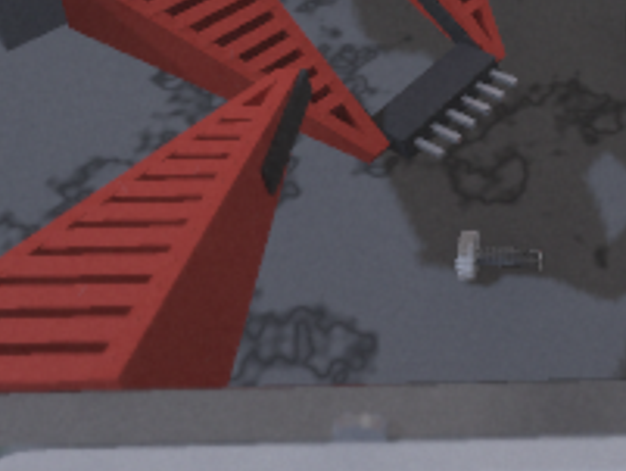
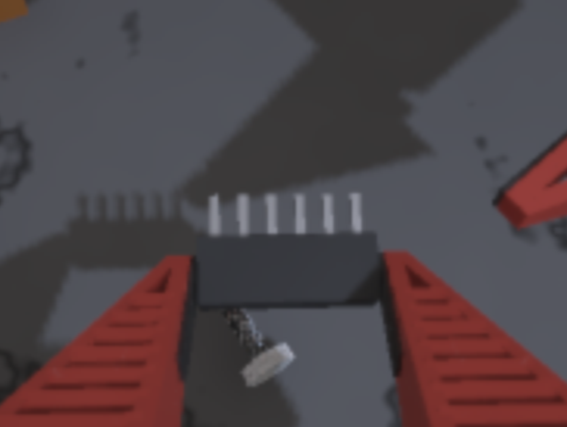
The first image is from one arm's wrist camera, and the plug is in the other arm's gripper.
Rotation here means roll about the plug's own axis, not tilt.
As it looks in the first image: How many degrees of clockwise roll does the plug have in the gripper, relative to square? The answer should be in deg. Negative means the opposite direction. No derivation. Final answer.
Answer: -4
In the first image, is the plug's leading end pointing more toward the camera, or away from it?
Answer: toward
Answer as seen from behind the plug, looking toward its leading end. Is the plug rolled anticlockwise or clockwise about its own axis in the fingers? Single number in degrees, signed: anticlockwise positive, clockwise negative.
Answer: -4
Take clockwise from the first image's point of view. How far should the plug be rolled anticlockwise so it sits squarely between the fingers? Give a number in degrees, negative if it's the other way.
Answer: -4
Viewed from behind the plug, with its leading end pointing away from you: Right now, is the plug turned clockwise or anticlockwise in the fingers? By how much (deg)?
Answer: clockwise, 4°
